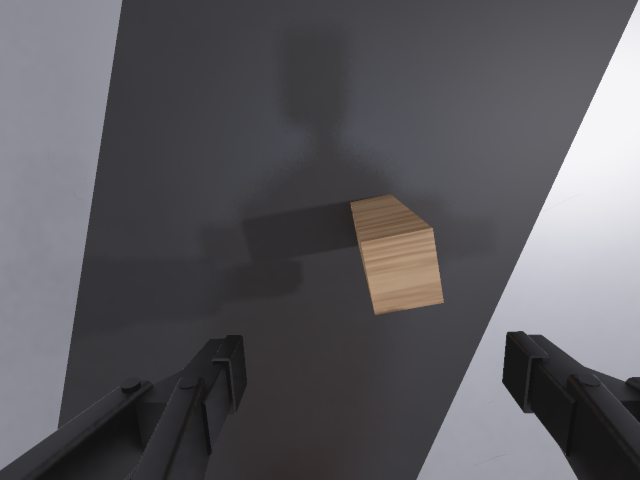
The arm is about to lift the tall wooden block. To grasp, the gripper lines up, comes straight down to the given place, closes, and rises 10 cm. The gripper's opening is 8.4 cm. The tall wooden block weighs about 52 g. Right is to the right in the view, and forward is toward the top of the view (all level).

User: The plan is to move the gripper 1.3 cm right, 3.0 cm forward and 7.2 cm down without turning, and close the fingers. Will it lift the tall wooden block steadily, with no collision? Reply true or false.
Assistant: true

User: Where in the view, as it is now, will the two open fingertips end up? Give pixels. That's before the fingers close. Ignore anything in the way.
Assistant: [302, 227] and [472, 223]

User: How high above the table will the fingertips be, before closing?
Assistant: 6.1 cm

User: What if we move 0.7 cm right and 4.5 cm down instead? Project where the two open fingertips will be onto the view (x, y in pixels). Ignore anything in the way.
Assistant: [284, 304] and [474, 301]

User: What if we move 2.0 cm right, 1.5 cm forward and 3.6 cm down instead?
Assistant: [311, 281] and [518, 276]
